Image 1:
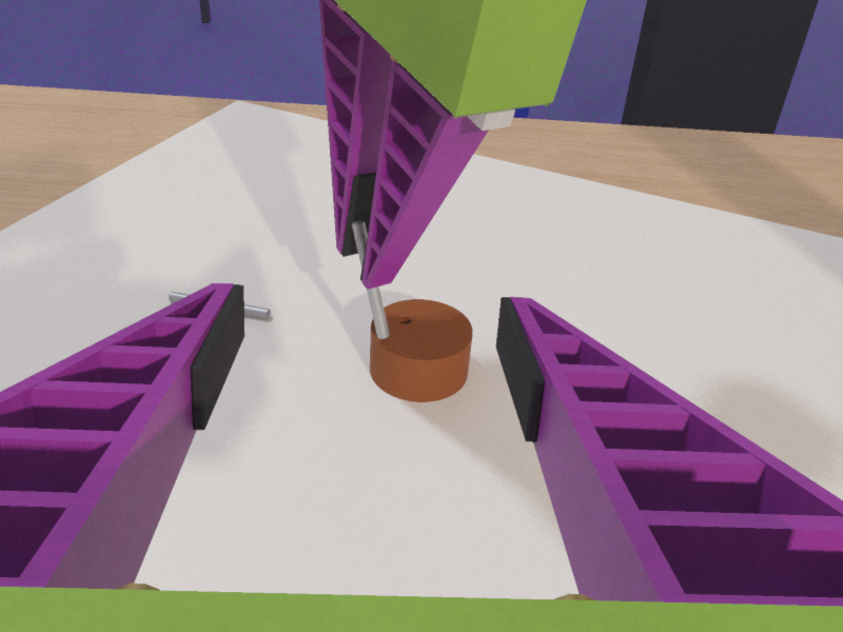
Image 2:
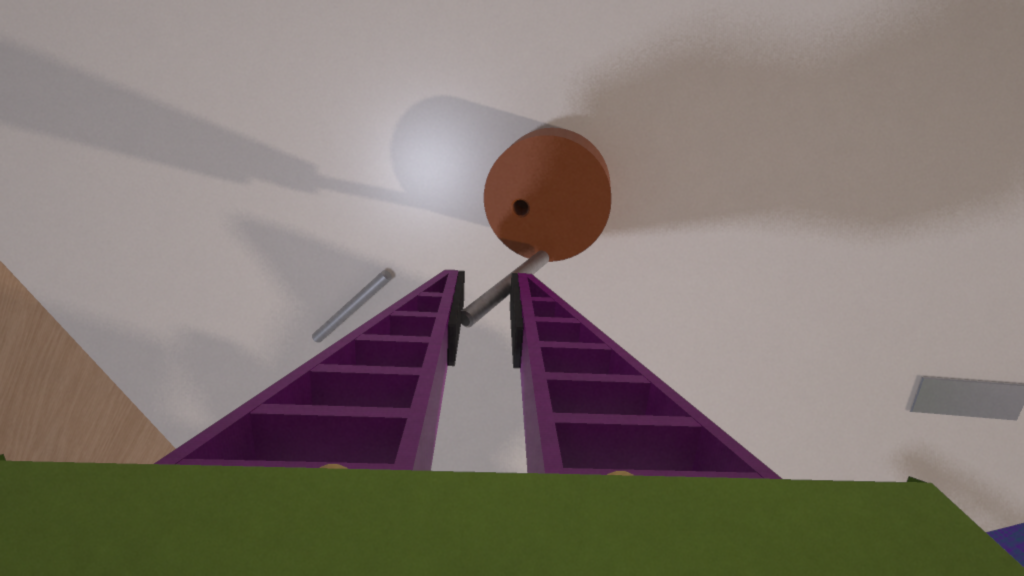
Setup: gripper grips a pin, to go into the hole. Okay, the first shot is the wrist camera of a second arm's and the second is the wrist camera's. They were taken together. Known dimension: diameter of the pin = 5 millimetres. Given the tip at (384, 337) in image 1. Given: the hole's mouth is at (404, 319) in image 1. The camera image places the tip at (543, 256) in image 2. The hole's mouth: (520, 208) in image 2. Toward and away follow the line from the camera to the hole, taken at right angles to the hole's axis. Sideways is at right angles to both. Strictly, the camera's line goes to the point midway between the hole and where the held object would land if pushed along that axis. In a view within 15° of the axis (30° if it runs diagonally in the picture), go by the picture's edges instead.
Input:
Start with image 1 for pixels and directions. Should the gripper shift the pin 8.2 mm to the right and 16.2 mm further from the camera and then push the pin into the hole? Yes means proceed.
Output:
No. Tilt the pin's rear end 14 degrees to the right and 14 degrees nearer to the camera, pivoting on its tip. Then make that move, and push it straight in.

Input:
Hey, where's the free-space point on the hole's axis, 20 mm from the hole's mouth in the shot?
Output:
(407, 279)

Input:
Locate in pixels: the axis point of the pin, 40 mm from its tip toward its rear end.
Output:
(362, 243)

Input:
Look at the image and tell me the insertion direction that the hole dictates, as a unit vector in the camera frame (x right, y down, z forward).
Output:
[-0.06, 0.81, 0.58]

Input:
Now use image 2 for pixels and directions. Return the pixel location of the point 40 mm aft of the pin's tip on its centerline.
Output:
(482, 305)

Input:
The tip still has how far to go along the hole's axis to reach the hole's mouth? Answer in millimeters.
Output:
2.1 mm

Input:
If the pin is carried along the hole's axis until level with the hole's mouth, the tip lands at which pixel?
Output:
(543, 254)

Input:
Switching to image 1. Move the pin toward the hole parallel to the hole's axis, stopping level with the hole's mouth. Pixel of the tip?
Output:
(383, 341)

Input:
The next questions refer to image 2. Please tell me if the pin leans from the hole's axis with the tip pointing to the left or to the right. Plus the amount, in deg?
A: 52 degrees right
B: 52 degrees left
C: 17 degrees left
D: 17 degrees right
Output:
D

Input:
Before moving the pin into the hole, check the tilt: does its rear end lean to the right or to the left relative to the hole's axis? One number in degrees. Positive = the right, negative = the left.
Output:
-17

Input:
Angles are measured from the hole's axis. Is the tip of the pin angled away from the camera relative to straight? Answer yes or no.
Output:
no

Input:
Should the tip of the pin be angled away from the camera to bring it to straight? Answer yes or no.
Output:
yes
